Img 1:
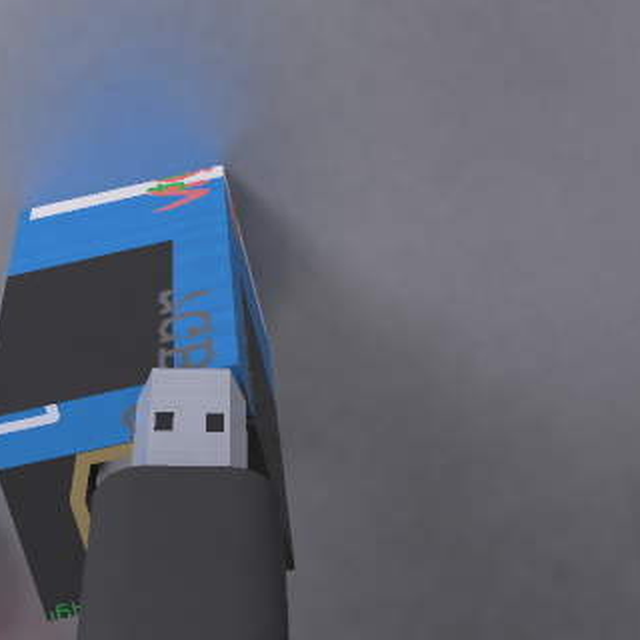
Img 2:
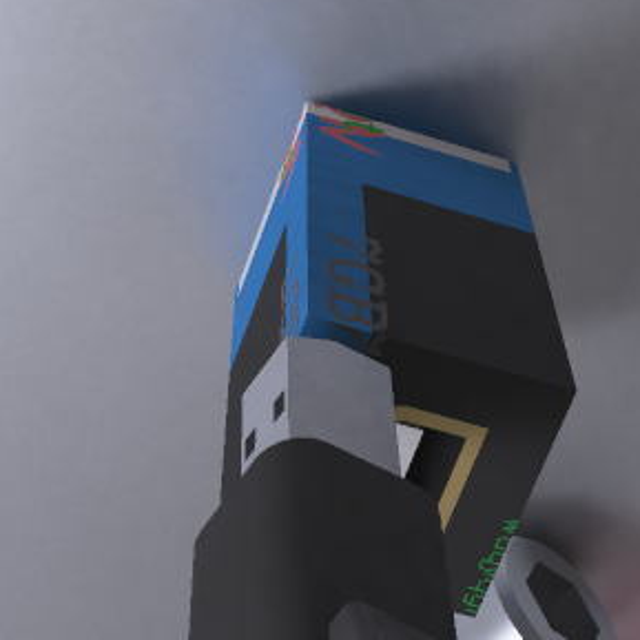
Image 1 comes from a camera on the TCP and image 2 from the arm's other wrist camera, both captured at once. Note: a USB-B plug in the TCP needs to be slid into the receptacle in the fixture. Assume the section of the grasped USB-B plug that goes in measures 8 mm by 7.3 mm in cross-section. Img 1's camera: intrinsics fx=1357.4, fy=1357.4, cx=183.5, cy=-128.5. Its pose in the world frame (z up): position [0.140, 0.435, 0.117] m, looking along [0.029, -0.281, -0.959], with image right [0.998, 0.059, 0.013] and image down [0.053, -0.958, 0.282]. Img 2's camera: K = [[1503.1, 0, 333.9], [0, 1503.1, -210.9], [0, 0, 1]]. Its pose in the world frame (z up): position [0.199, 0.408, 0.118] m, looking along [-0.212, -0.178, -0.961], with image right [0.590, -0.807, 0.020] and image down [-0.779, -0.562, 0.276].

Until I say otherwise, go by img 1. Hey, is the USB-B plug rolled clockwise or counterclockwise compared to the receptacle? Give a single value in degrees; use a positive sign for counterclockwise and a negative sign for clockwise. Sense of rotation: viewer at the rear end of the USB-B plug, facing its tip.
-13.4

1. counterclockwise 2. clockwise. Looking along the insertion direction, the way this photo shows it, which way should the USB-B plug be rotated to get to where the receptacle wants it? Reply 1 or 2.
1

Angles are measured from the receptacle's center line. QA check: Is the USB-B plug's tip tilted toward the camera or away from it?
The tip is tilted 2.8° toward the camera.

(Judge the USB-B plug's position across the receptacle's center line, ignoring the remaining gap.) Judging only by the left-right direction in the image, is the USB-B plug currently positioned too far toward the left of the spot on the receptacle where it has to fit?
No

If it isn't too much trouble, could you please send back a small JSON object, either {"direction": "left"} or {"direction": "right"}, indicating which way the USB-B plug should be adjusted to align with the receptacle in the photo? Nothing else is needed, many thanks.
{"direction": "left"}

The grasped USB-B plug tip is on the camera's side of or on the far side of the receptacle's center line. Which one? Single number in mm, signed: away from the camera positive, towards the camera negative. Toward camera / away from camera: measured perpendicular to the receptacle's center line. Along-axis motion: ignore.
-9.3

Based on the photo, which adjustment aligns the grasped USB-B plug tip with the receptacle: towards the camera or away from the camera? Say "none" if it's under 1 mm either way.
away
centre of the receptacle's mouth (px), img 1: (140, 496)
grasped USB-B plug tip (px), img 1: (191, 407)
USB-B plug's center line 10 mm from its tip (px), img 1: (188, 511)
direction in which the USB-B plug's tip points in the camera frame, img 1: [0.03, -0.33, 0.94]
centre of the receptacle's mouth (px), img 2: (394, 471)
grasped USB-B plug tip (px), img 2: (311, 385)
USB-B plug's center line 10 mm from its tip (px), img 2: (315, 501)
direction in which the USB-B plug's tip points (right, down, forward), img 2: [-0.04, -0.33, 0.94]
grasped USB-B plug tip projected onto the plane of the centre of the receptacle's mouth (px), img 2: (311, 370)
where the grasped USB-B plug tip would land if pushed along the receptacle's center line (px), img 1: (191, 393)

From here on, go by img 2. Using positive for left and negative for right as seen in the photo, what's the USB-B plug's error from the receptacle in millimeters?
+5.4 mm
